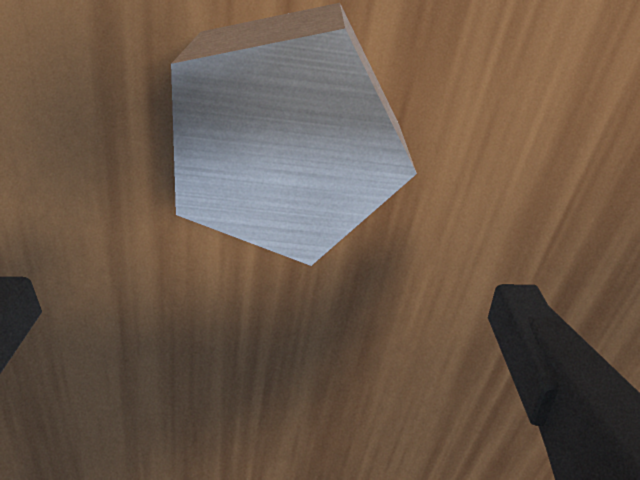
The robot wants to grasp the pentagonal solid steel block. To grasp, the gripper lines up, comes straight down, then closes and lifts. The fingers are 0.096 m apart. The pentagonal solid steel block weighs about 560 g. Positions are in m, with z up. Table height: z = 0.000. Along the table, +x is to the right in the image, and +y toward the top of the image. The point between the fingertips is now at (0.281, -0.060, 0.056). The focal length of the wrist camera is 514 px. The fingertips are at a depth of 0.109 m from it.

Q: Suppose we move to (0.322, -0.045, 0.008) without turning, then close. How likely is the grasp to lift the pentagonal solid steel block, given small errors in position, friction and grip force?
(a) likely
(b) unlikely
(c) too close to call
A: b

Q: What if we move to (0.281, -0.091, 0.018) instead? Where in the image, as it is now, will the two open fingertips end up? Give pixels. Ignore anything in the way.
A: (124, 292) and (438, 297)

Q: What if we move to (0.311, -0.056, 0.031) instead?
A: (198, 217) and (583, 223)

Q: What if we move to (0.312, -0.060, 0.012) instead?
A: (217, 195) and (555, 201)
